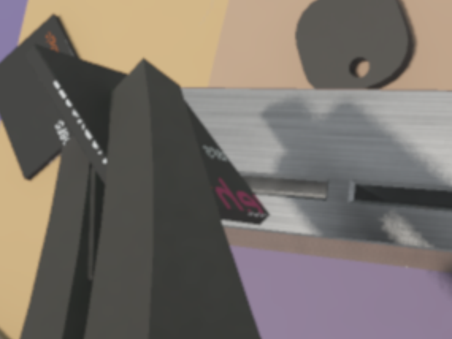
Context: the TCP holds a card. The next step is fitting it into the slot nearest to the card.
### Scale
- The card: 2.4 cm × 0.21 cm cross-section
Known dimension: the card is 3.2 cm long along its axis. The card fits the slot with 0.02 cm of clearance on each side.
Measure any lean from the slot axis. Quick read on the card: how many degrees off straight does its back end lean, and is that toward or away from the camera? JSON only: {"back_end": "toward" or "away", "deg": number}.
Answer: {"back_end": "toward", "deg": 2}
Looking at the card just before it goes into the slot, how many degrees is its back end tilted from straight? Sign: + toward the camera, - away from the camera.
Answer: +2°
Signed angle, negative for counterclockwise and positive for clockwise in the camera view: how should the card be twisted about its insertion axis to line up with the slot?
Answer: -44°
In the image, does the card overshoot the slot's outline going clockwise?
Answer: Yes.
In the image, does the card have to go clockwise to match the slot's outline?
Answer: No.
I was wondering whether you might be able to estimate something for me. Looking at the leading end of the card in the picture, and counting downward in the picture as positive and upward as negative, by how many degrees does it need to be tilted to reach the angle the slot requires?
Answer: +6°
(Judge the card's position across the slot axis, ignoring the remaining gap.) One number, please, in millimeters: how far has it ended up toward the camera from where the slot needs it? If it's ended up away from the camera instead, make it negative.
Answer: +4 mm
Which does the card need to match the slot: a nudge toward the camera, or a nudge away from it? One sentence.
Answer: It needs a nudge away from the camera.
